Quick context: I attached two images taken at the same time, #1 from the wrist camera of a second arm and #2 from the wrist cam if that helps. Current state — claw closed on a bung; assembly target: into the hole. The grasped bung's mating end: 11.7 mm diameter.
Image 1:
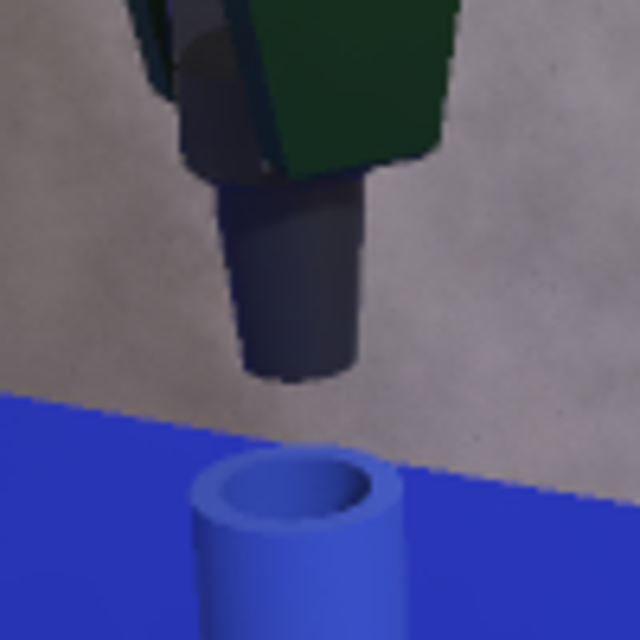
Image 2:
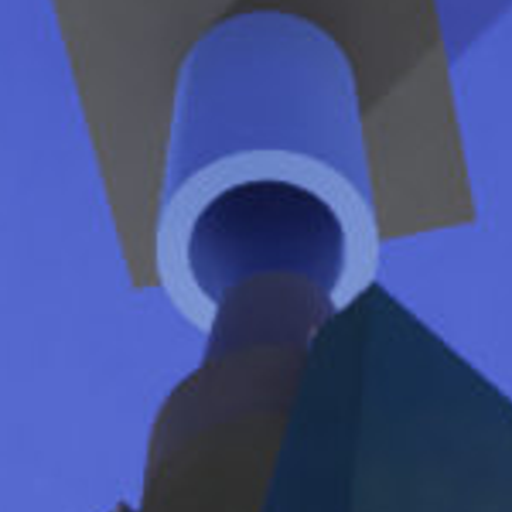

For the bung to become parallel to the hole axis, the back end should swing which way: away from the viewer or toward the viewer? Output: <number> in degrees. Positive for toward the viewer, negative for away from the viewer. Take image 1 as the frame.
0

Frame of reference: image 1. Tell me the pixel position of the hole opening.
(296, 487)

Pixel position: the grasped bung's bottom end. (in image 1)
(300, 360)

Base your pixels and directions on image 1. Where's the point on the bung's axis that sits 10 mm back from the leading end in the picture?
(292, 242)

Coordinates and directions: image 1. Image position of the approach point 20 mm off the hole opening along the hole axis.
(284, 256)

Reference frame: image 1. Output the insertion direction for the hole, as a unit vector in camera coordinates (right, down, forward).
[0.04, 0.93, 0.35]

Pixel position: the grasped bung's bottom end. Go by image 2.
(276, 327)

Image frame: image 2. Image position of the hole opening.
(267, 252)

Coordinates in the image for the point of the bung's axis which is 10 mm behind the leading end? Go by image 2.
(277, 397)

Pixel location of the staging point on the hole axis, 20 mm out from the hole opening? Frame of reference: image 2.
(268, 384)

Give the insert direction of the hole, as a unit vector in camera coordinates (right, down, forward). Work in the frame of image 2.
[-0.03, -0.32, 0.95]

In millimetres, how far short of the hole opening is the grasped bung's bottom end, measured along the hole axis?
11.0 mm

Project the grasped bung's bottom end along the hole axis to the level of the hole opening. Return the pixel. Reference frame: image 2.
(275, 259)

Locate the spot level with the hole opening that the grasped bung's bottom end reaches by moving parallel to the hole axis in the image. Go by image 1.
(306, 485)
